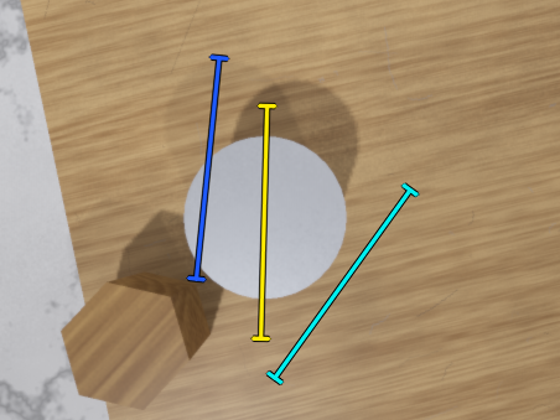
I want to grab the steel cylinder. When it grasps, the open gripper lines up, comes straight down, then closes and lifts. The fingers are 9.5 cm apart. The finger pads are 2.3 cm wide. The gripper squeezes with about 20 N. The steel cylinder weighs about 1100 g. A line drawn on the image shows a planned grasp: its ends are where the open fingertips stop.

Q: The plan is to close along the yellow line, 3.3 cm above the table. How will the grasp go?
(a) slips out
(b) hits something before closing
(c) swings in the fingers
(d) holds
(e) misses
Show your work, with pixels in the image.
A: Open fingertips: (260, 338) and (267, 106)
Way in: clear.
The fingers overlap it by 2.0 cm from their tips.
Width at the pads: 5.8 cm
Once gripped, the pads press on it head-on.
Weight: about 1100 g
Center of mass: (269, 219), 0.2 cm horizontally from the middle of where it's gripped
The pads can hold that.
Answer: d
